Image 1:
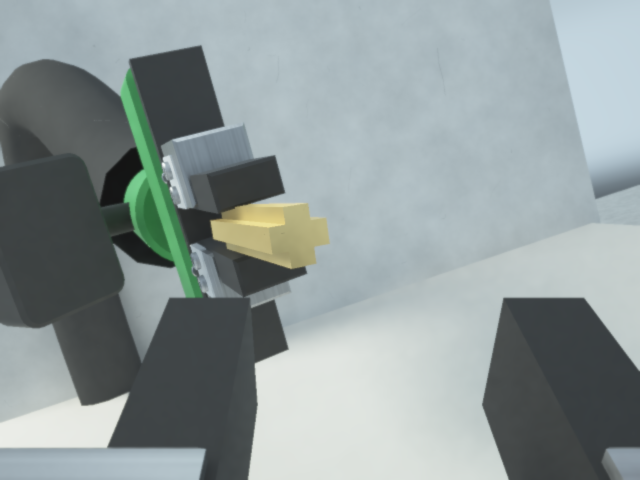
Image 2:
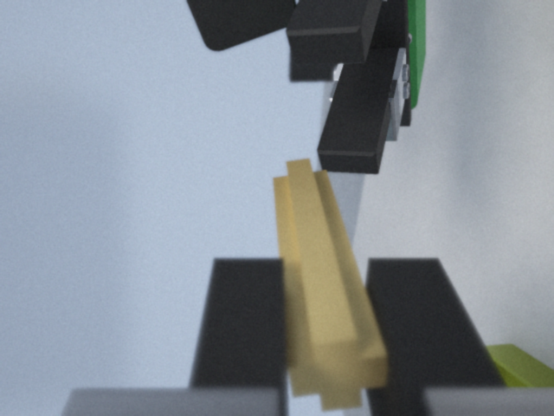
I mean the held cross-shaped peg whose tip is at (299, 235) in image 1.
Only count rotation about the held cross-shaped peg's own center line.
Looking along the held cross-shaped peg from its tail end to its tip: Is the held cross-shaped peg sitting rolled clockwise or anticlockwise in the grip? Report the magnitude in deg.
8° anticlockwise
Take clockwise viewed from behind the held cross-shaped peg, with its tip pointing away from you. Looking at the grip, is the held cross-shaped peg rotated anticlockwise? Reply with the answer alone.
Yes
